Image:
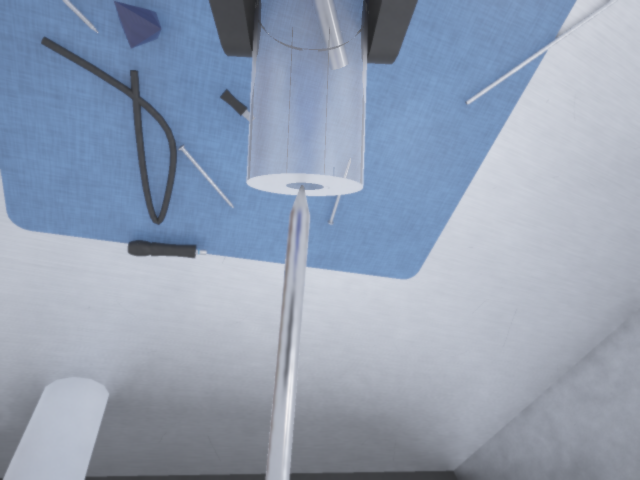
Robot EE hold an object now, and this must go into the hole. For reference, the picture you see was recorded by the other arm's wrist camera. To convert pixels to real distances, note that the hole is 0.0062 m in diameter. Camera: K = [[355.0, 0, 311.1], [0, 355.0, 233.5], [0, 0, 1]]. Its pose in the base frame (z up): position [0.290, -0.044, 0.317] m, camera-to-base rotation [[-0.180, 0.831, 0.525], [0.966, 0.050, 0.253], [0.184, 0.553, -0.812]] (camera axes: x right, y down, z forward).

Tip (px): [302, 185]
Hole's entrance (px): [305, 186]
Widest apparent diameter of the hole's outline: 38 px
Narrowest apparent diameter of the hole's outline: 7 px
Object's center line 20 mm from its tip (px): [291, 316]
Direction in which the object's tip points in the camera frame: [0.08, -0.98, 0.16]
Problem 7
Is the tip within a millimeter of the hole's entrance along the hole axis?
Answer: Yes
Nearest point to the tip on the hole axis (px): [304, 187]
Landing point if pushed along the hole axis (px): [302, 184]
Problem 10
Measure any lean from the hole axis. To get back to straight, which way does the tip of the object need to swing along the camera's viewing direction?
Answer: Toward the camera
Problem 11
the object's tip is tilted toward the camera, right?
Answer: no
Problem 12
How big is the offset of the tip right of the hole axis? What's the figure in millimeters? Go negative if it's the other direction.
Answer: -0.4
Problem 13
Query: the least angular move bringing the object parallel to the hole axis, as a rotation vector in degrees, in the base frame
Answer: [-2, 6, 3]
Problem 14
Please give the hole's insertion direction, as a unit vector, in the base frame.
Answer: [-0.81, 0.00, -0.59]
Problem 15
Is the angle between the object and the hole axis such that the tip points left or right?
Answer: Right
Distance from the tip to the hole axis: 1.6 mm
